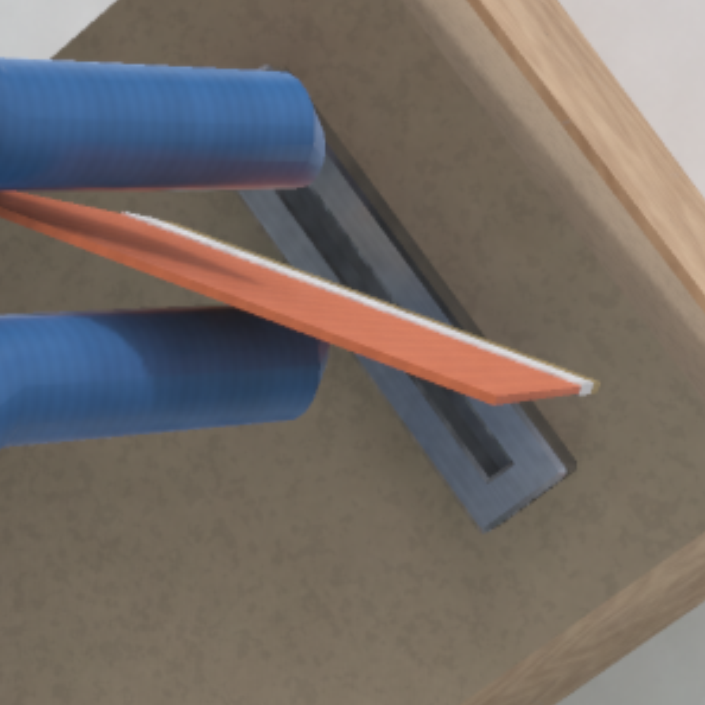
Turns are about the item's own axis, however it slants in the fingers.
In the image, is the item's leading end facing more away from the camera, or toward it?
Away
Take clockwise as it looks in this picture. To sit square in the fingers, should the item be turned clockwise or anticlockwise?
Anticlockwise
